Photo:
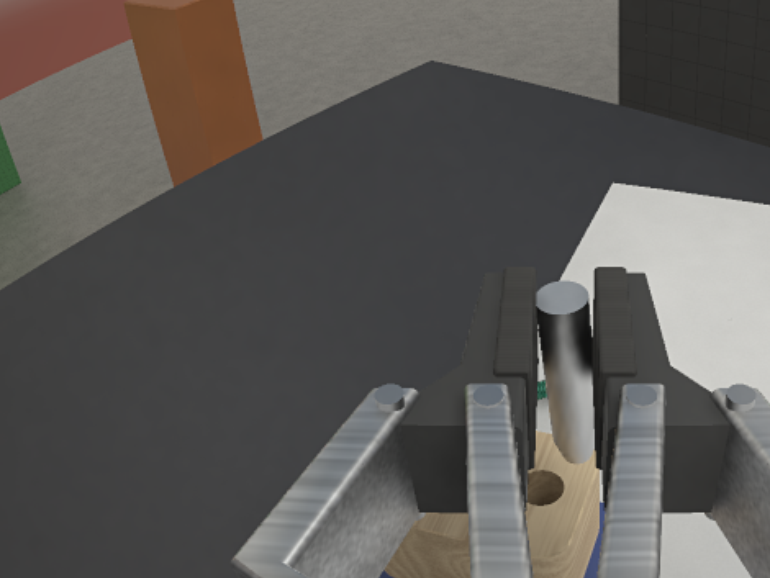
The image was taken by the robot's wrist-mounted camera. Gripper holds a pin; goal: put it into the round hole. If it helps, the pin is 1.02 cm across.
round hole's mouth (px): (541, 487)
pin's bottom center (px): (577, 452)
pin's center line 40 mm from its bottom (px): (563, 315)
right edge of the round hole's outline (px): (564, 486)
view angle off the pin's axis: 41°
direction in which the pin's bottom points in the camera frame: [0.08, 0.77, 0.64]
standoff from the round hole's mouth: 11.7 mm
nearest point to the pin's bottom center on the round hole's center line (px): (538, 455)
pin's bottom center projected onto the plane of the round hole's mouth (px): (578, 485)
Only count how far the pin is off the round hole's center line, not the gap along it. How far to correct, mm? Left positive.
8.7 mm
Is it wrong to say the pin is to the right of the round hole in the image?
No
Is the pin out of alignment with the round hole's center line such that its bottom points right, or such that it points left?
right
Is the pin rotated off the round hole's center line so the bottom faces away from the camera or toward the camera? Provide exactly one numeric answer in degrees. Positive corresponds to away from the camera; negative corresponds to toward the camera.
+1
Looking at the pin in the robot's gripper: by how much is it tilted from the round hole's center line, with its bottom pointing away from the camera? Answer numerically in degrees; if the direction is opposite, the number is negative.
+1
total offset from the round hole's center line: 8.7 mm
